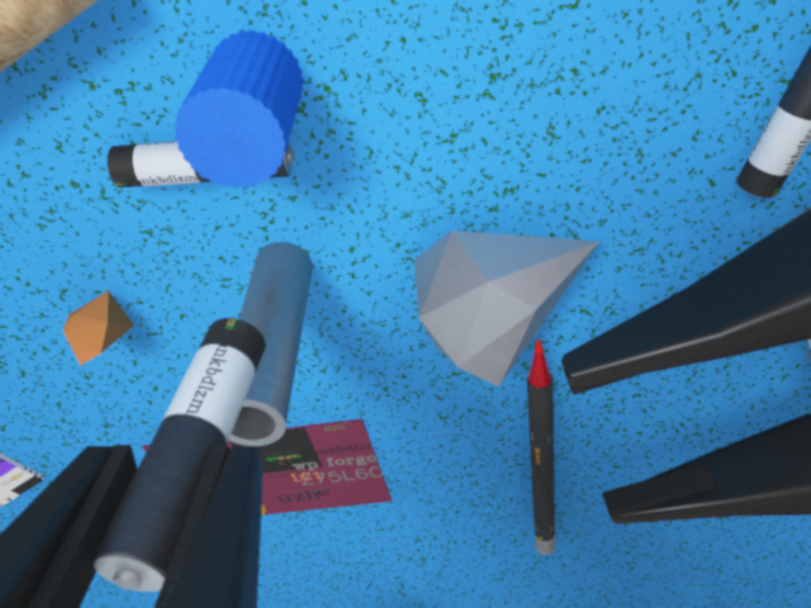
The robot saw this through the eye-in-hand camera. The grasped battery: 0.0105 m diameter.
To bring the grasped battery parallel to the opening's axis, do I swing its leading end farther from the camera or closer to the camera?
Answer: farther
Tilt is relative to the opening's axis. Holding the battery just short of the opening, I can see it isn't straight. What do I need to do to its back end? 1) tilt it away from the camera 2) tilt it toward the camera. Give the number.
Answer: 2
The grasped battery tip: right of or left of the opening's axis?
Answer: left
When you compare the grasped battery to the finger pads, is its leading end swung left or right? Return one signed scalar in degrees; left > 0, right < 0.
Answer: -8
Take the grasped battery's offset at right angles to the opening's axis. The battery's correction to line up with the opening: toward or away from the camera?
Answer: Away
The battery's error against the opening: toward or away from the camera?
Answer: Toward
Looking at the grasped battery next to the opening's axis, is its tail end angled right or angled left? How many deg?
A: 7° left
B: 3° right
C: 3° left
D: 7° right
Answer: A
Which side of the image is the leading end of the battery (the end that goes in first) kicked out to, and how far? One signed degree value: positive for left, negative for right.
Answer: -7°
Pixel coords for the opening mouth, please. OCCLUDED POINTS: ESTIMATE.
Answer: (248, 423)
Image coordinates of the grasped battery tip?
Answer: (237, 337)
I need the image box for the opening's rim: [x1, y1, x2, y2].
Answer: [221, 406, 275, 439]
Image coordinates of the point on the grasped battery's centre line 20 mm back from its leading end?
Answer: (197, 427)
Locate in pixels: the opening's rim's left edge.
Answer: (222, 418)
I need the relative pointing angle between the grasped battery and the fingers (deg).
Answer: 14
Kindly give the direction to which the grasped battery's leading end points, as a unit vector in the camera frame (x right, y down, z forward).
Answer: [0.14, -0.67, 0.73]
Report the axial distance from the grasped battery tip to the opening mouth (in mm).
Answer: 10
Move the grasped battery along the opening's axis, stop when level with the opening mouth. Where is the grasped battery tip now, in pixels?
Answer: (248, 300)
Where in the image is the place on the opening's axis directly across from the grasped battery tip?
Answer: (240, 461)
